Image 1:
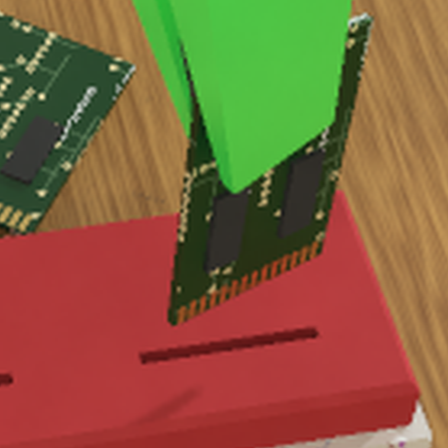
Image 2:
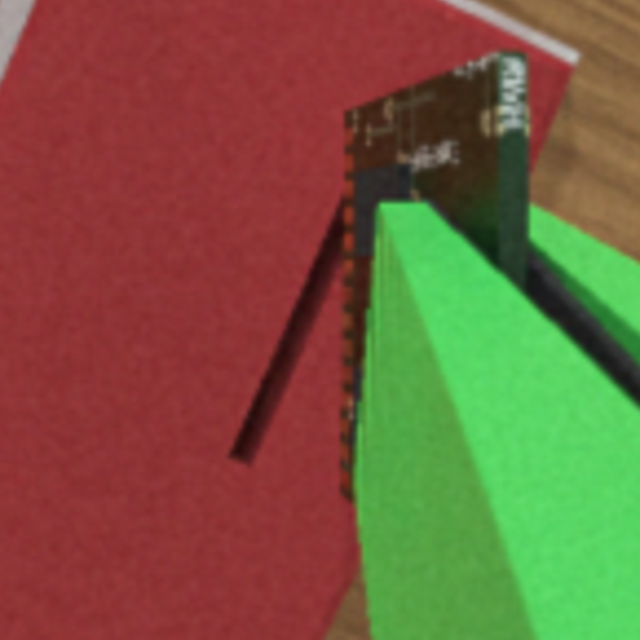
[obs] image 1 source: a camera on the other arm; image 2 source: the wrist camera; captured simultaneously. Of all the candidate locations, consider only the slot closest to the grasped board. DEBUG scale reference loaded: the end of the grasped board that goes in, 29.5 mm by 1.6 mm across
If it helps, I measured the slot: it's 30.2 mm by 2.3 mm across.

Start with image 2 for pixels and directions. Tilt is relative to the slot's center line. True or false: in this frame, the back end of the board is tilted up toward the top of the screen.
True
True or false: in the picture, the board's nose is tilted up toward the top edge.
False
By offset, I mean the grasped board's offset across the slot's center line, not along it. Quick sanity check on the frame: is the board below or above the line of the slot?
Above
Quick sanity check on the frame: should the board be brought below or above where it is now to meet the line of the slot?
Below
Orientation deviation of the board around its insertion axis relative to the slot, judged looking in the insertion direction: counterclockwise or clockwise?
counterclockwise
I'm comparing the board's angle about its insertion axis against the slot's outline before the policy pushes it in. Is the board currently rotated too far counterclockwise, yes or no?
Yes.
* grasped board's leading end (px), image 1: (245, 287)
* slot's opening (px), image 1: (229, 345)
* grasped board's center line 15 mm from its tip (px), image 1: (257, 216)
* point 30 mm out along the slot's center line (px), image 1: (248, 217)
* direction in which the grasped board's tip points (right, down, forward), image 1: [-0.03, 0.58, 0.82]
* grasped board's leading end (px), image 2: (352, 303)
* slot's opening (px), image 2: (310, 301)
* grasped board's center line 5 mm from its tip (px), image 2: (364, 305)
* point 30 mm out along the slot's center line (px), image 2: (398, 342)
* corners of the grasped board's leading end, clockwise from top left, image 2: (342, 112), (362, 112), (358, 493), (338, 493)
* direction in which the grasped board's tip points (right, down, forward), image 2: [0.05, -0.05, 1.00]
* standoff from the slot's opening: 14 mm
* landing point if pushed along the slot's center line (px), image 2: (315, 287)
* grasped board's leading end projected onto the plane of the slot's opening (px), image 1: (236, 343)
